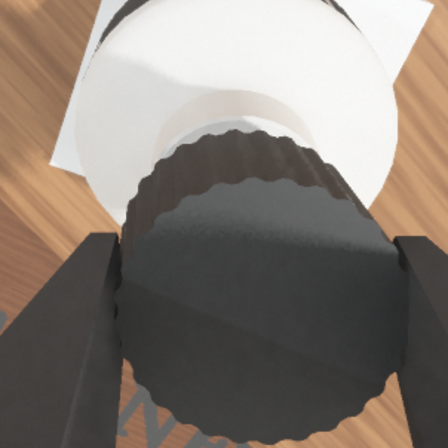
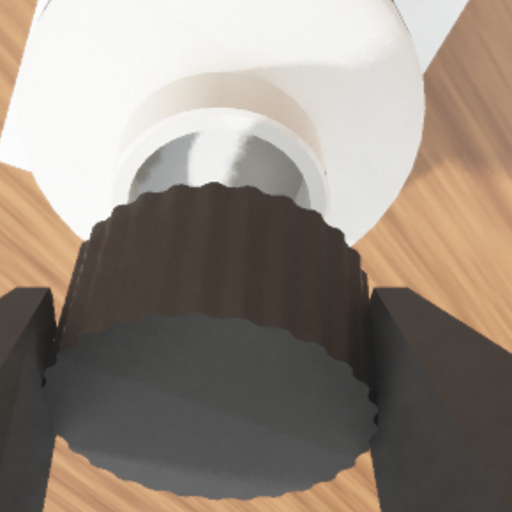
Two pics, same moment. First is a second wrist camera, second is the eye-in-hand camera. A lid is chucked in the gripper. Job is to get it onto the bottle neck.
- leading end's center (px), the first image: (241, 244)
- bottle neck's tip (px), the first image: (237, 198)
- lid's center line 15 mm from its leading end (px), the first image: (255, 295)
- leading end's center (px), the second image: (220, 293)
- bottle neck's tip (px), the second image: (218, 211)
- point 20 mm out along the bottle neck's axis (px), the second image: (217, 295)
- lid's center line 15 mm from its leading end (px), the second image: (210, 384)
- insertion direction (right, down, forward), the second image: [0.02, -0.60, 0.80]
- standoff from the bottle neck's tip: 17.1 mm
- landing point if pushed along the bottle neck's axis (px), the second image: (221, 221)
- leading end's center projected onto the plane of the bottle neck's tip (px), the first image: (235, 189)
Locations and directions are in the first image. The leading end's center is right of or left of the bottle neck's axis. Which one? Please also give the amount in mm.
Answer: 0.2 mm left
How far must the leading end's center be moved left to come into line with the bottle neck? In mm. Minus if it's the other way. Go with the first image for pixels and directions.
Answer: -0.2
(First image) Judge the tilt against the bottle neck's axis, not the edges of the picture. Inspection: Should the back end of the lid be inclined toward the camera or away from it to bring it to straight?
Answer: The back end should be inclined 8° away from the camera.
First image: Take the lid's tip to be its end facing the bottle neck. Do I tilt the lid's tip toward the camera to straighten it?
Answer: Yes.
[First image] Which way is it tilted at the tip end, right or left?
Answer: left
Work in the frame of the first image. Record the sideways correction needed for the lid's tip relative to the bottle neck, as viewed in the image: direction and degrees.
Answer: Right, 5°
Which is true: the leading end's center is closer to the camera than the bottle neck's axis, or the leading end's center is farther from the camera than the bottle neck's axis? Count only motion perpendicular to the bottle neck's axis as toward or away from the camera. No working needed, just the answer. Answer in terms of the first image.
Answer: closer
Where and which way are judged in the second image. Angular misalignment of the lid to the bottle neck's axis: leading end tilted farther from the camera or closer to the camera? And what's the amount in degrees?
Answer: 9° closer
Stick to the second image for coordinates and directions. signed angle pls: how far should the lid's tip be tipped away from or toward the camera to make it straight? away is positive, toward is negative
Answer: +9°
